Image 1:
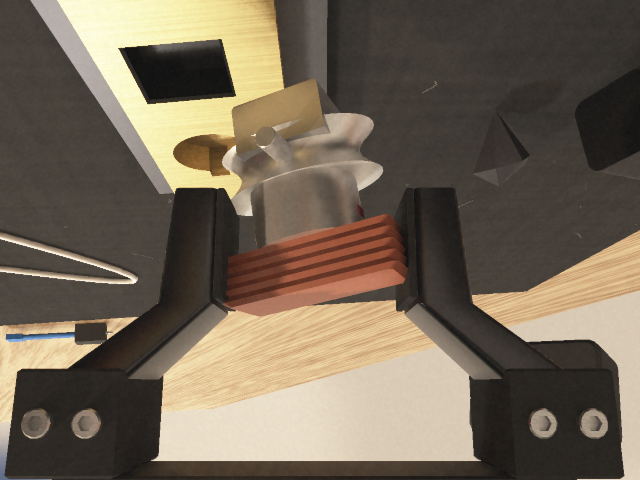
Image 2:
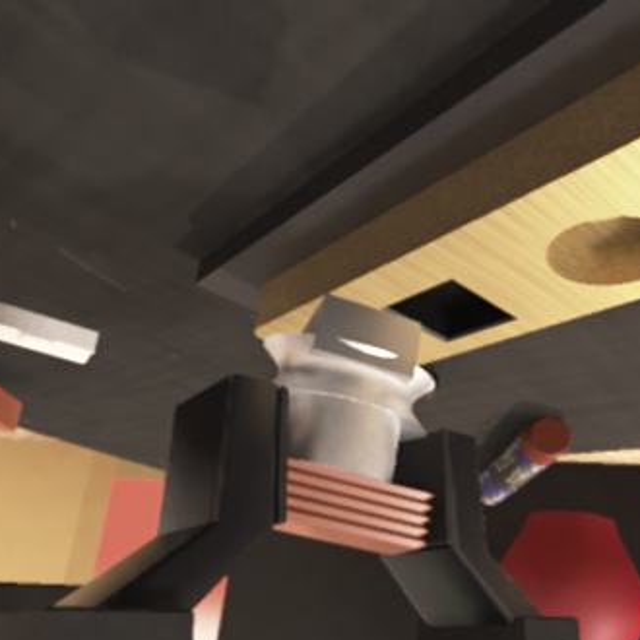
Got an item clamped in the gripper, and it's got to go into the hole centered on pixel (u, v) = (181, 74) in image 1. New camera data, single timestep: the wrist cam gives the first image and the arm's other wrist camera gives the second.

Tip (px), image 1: x=291, y=112
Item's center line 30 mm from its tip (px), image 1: x=312, y=248
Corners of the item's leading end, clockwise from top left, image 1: x=233, y=106, x=314, y=77, x=343, y=117, x=271, y=141
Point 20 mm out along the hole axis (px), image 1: x=184, y=157
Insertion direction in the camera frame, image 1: [-0.10, -0.94, 0.33]
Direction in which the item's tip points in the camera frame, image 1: [-0.15, -0.94, 0.31]
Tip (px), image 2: x=357, y=328
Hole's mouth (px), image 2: x=448, y=313
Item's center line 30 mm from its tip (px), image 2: x=329, y=481
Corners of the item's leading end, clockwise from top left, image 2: x=327, y=292, x=419, y=322, x=383, y=357, x=301, y=332
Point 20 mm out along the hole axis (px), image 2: x=438, y=404
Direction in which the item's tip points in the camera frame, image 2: [0.17, -0.95, 0.27]
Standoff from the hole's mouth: 12 mm
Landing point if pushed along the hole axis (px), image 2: x=366, y=269
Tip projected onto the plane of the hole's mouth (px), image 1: x=286, y=63

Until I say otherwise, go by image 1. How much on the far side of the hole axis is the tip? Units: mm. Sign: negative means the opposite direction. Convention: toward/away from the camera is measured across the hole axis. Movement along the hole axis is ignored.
-3

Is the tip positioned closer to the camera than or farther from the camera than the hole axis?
Closer

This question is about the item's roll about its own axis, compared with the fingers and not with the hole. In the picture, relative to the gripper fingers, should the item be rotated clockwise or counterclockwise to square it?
It should be rotated clockwise.

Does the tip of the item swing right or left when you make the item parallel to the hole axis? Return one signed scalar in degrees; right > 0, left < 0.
3

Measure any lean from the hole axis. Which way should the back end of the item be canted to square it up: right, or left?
It should be canted left.

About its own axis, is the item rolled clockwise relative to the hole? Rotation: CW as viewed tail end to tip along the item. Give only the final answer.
No

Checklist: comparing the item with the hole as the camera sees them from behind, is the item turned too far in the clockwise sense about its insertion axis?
No

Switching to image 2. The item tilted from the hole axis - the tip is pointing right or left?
Right

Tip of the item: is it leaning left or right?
Right.

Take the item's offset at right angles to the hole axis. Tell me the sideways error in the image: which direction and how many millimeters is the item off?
Left, 17 mm

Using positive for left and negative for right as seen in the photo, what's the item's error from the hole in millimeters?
+17 mm
